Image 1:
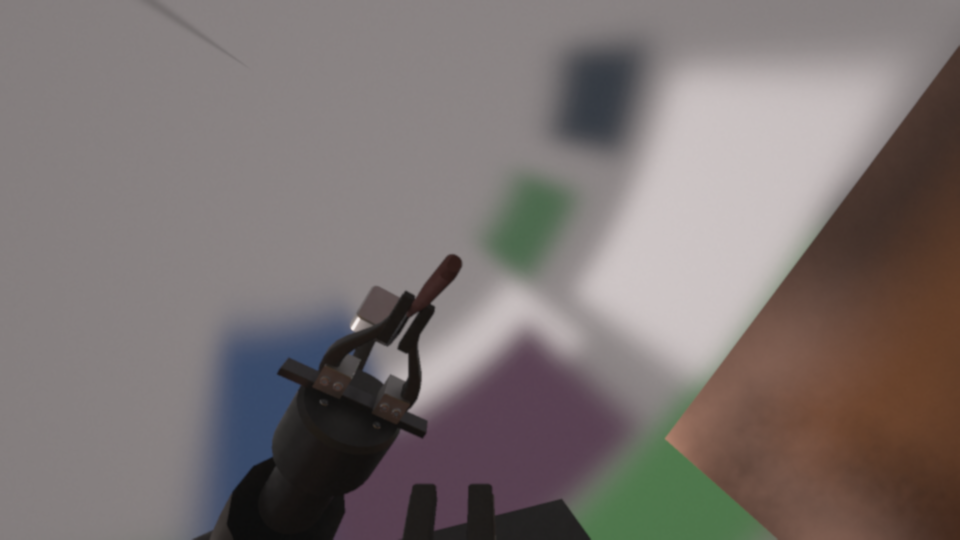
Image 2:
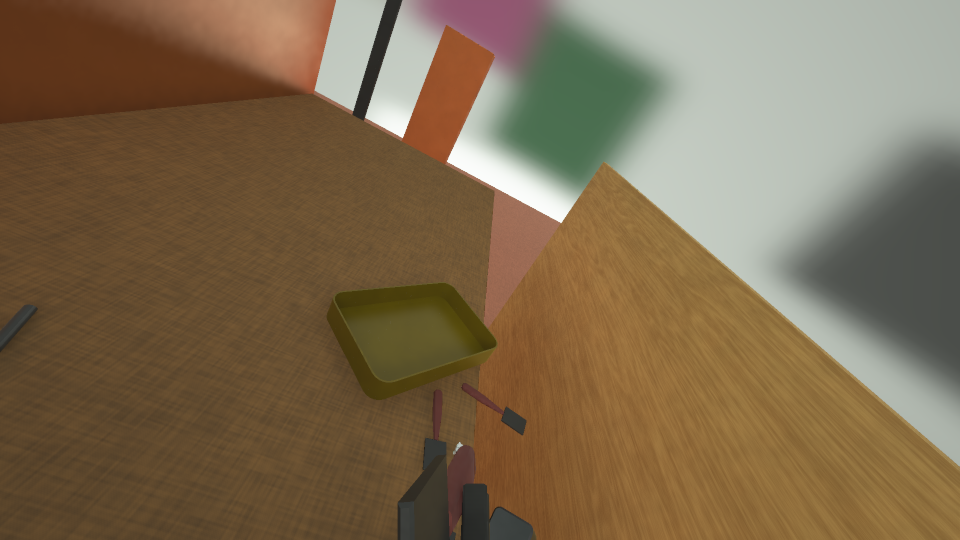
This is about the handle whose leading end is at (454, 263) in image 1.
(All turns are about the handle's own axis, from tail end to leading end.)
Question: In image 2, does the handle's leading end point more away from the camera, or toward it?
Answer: away

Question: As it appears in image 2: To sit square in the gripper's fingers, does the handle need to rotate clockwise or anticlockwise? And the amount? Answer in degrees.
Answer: clockwise, 4 deg
